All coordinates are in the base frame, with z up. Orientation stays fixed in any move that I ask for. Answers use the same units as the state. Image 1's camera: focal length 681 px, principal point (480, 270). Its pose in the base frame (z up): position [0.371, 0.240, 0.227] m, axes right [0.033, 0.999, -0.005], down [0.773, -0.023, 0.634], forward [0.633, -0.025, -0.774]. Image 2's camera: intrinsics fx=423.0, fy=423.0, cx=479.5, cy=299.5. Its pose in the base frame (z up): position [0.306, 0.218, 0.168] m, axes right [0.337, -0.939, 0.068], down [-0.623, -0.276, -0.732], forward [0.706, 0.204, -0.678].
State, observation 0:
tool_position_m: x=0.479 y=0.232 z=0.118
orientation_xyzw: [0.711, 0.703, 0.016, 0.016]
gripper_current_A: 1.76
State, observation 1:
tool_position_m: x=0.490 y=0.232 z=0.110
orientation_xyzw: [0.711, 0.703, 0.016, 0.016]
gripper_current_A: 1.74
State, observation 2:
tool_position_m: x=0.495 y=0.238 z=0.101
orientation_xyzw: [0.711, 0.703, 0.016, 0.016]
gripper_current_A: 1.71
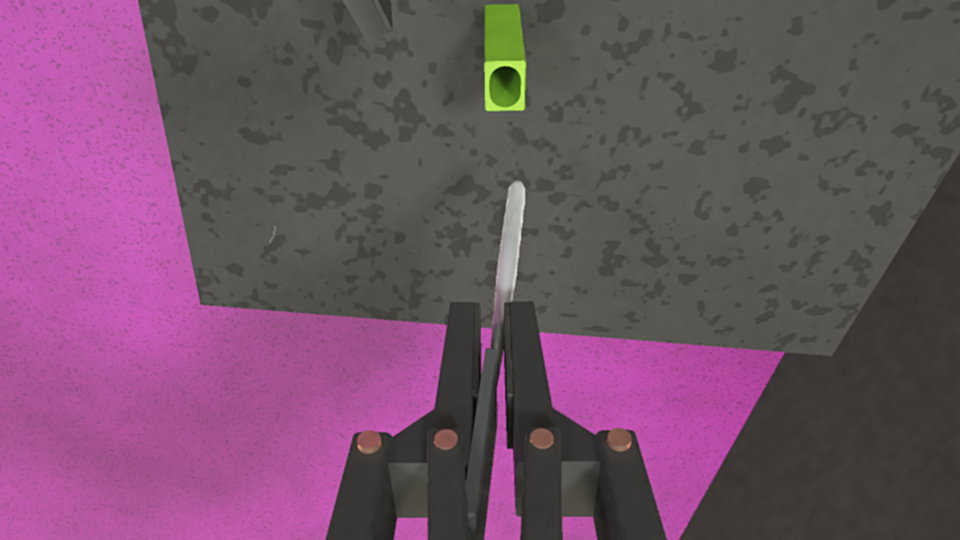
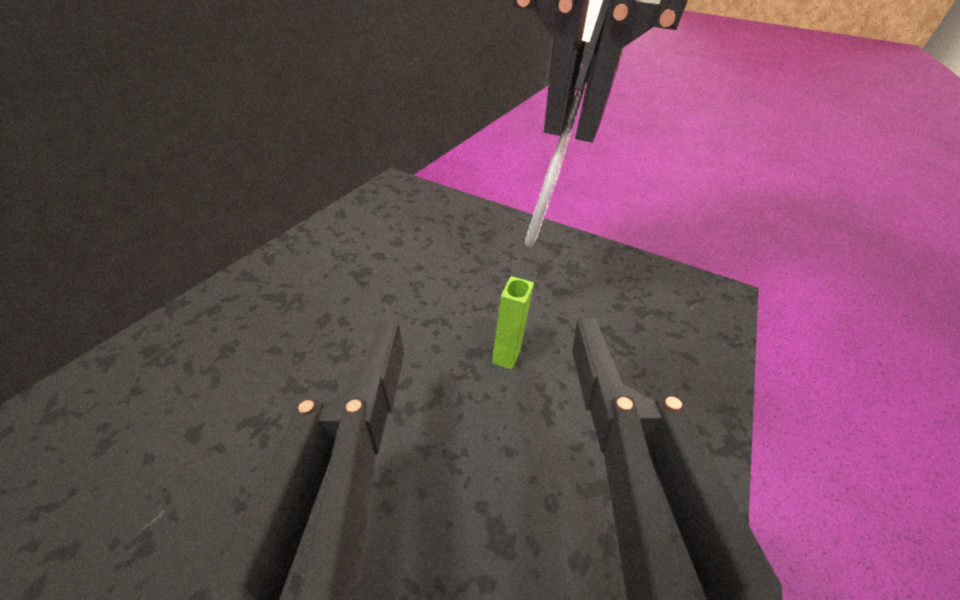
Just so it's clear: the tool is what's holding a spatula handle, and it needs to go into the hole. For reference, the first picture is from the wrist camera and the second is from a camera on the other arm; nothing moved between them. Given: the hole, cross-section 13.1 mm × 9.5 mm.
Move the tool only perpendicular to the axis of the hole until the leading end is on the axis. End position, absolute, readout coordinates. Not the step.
x=0.462 y=0.234 z=0.101

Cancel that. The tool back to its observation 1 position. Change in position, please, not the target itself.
x=-0.005 y=-0.006 z=0.009
